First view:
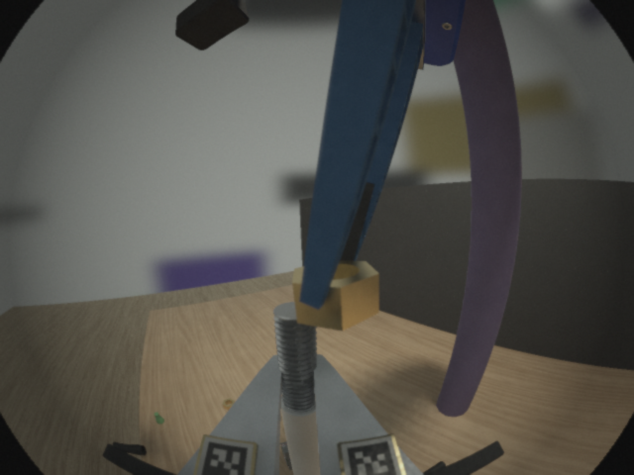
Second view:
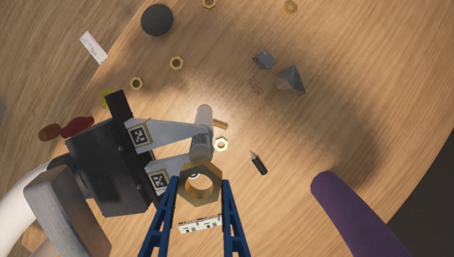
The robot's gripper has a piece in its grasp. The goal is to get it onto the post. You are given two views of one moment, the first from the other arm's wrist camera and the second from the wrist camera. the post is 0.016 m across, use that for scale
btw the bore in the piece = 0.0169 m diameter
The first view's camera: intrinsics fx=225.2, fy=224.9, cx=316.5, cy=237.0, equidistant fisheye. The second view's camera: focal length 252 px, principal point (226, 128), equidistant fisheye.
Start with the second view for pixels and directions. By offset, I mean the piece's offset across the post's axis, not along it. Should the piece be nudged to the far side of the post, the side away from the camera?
No

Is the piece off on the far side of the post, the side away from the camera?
Yes

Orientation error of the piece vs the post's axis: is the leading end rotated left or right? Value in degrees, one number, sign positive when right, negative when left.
+4

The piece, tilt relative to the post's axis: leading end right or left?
Right

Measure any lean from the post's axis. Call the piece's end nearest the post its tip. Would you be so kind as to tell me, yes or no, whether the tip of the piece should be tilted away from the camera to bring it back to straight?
No
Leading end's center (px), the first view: (335, 309)
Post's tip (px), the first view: (294, 309)
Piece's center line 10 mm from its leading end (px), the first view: (334, 281)
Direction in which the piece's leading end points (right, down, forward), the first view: [0.08, 0.99, 0.15]
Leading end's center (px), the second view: (201, 178)
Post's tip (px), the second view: (200, 155)
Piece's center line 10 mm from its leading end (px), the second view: (199, 184)
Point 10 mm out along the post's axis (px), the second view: (200, 161)
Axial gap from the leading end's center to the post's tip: 1.9 mm
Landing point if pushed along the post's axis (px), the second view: (201, 176)
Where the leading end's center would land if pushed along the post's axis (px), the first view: (335, 313)
